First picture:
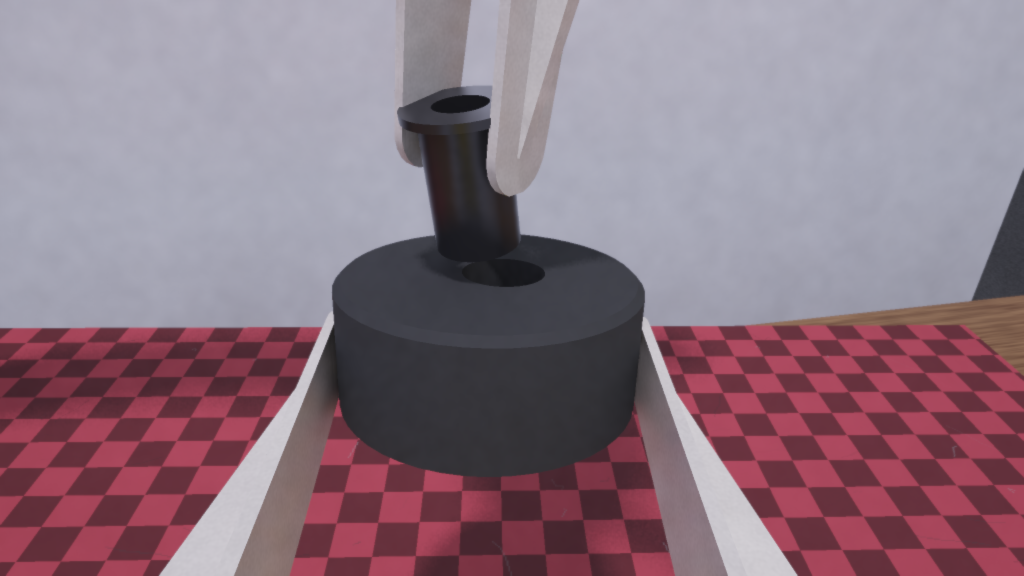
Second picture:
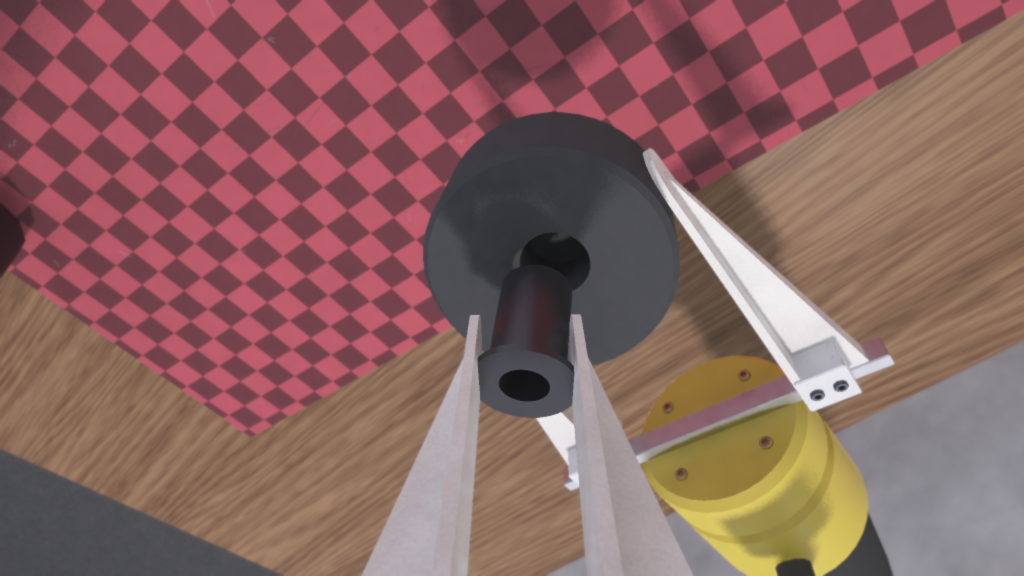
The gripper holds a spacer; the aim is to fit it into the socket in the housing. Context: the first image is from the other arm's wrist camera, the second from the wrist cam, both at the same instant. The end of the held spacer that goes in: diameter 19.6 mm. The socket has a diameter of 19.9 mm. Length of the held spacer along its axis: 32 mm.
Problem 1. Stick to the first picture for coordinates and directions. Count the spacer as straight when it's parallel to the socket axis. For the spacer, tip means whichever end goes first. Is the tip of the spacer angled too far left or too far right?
Too far right
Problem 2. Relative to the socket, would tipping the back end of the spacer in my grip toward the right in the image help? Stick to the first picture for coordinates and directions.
Yes
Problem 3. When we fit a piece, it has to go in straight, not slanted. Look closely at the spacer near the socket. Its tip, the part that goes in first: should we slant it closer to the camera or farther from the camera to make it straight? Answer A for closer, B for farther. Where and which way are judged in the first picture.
A
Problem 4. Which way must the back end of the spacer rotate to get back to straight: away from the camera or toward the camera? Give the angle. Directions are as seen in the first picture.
Away from the camera, 11°
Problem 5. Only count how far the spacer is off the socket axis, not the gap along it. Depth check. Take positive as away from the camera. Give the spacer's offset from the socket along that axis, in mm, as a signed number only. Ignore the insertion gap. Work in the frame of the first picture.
-1.0
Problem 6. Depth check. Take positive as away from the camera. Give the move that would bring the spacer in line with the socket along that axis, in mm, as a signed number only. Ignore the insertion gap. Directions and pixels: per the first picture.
+1.0
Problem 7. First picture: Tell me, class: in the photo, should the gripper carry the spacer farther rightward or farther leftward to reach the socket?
It should carry it farther rightward.
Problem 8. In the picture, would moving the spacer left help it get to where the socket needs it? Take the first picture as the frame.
No
